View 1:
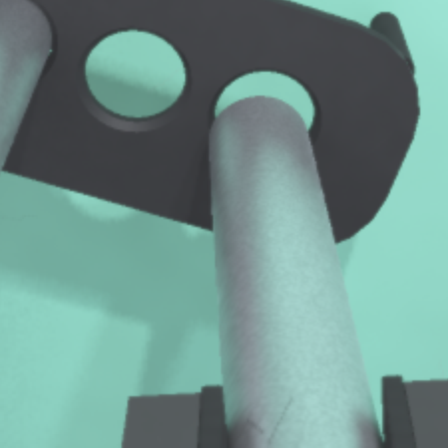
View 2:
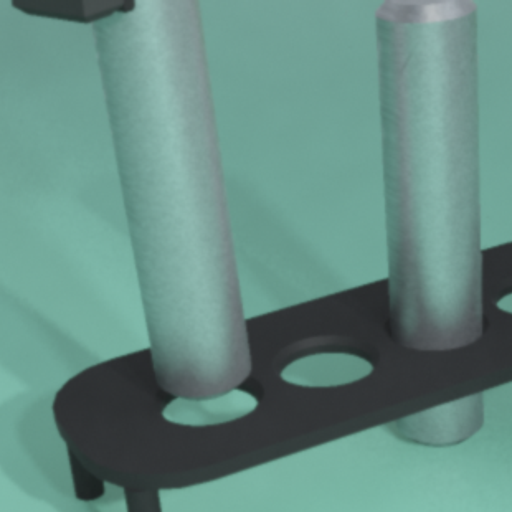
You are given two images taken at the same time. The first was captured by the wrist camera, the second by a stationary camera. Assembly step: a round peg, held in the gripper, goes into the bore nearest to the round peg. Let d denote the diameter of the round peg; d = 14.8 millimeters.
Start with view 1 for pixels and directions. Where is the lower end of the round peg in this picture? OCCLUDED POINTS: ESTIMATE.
(257, 134)
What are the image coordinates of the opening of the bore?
(264, 120)
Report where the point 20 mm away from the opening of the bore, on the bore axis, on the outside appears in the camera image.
(267, 191)
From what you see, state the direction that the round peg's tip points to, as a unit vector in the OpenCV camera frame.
[-0.06, -0.33, 0.94]
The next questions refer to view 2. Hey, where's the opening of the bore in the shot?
(208, 396)
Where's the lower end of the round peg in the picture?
(205, 382)
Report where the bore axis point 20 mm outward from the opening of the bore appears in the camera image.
(194, 278)
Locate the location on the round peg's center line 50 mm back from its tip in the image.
(154, 71)
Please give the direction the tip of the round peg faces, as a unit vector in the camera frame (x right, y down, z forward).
[0.12, 0.84, 0.53]
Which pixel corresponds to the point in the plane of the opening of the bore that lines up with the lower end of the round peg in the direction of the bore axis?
(206, 390)
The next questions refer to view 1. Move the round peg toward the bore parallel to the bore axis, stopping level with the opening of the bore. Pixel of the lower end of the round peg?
(257, 129)
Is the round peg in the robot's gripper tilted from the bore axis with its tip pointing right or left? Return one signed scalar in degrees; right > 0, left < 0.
-3
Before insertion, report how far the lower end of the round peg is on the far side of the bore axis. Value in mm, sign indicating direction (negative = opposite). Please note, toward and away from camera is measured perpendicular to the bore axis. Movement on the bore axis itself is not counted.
+1.6
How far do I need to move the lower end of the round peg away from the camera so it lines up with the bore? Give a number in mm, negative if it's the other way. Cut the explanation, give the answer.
-1.6
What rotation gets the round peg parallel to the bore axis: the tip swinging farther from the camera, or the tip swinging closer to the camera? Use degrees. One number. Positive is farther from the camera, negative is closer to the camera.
-1
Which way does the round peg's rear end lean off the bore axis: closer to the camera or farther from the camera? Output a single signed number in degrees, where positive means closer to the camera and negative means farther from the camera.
+1
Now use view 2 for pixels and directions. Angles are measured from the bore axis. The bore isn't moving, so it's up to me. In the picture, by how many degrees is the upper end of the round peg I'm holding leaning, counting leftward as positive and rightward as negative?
2°
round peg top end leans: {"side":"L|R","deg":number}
{"side":"L","deg":2}
